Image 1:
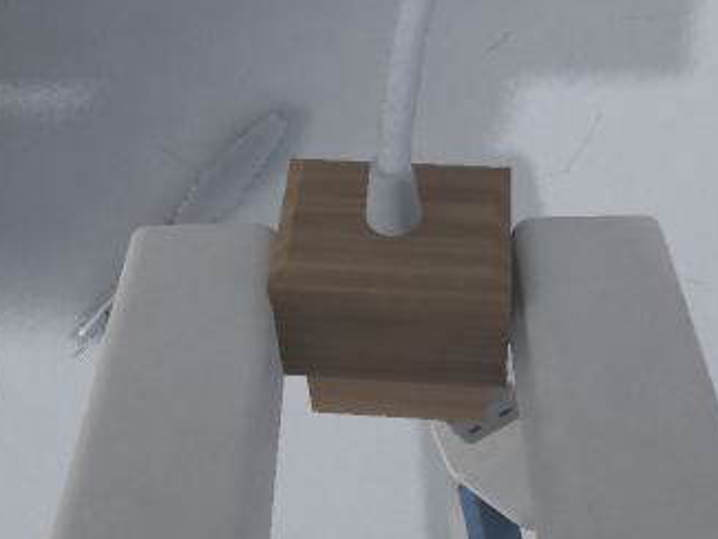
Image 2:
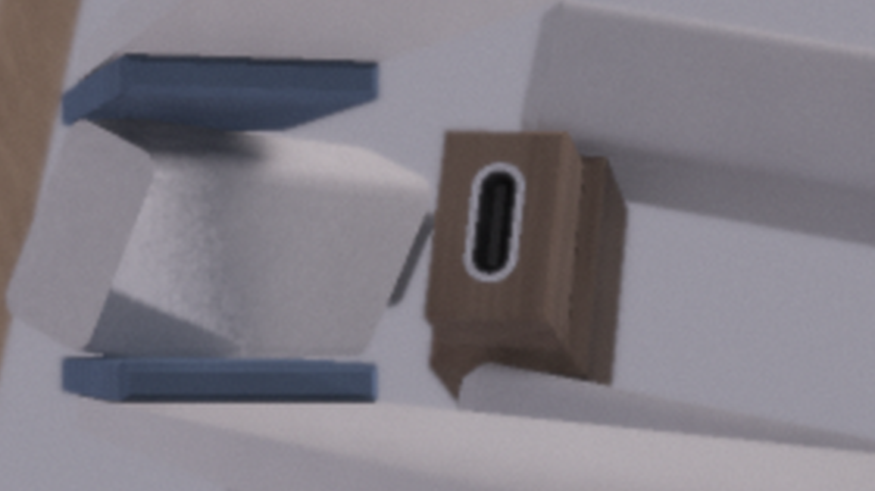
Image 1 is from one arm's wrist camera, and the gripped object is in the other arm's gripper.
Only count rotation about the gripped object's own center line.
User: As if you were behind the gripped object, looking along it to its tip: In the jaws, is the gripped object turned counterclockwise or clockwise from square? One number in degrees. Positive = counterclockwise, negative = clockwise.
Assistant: -25

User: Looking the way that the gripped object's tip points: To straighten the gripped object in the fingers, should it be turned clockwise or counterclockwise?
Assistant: Counterclockwise

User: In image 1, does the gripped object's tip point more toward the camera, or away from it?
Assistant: Toward

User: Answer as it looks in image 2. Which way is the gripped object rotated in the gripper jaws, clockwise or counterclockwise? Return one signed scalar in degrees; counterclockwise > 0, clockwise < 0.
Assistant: -25
